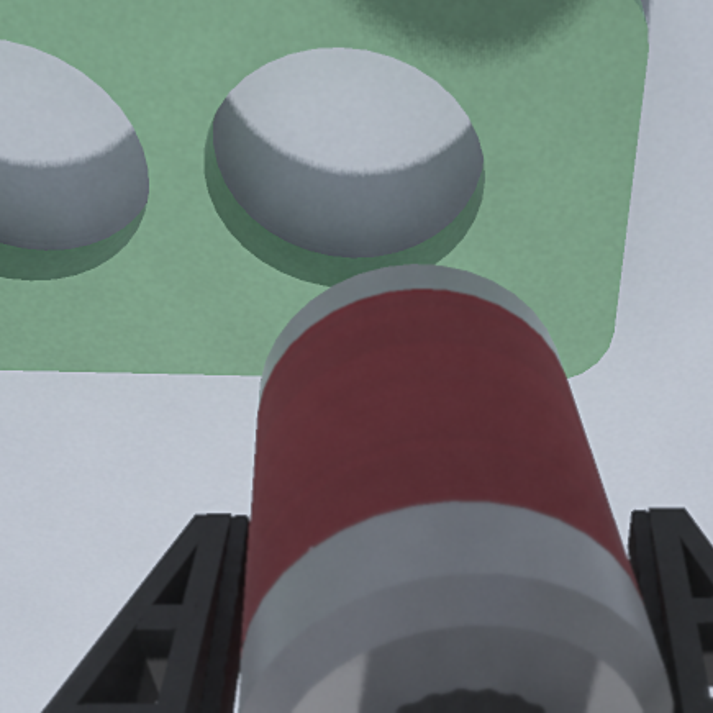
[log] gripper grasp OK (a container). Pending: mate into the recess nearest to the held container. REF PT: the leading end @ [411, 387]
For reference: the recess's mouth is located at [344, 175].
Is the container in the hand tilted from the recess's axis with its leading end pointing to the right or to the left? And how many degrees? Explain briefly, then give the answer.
Leading end at [411, 387]
30 mm back along its center line: [442, 622]
If it were straight, that would be at [395, 670]
The difference has a component of 39.6 px to the right
At about 14.42 px/mm, that's 39.6 / 14.42 = 2.7 mm
Its back end leans asin(2.7 / 30) = 5° that way, so its leading end points to the left
Answer: left, 5 degrees
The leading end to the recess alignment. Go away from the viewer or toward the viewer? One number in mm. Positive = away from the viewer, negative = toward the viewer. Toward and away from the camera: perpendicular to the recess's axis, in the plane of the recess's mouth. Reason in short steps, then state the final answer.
Leading end at [411, 387], recess at [344, 175]
Gap along the axis ≈ 23.0 mm
Pushed straight in, it lands at [419, 241]
Its miss has a component of 57.6 px away from the viewer
Scale that way ≈ 8.2 px/mm
Offset = 57.6 / 8.2 = 7.0 mm
Answer: -7.0
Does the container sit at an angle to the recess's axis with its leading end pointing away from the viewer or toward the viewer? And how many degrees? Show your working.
Leading end at [411, 387]
30 mm back along its center line: [442, 622]
If it were straight, that would be at [395, 670]
The difference has a component of 45.4 px toward the viewer
At about 9.23 px/mm, that's 45.4 / 9.23 = 4.9 mm
Its back end leans asin(4.9 / 30) = 9° that way, so its leading end points away from the viewer
Answer: away, 9 degrees
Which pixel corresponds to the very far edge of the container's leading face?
[400, 491]
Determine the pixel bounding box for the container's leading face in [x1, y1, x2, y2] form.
[283, 275, 536, 491]
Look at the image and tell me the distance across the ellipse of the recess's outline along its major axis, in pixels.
282 px
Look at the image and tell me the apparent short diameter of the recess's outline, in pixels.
238 px
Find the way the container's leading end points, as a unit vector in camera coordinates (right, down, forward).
[-0.11, -0.45, 0.88]
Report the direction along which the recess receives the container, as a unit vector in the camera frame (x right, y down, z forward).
[0.00, -0.59, 0.81]
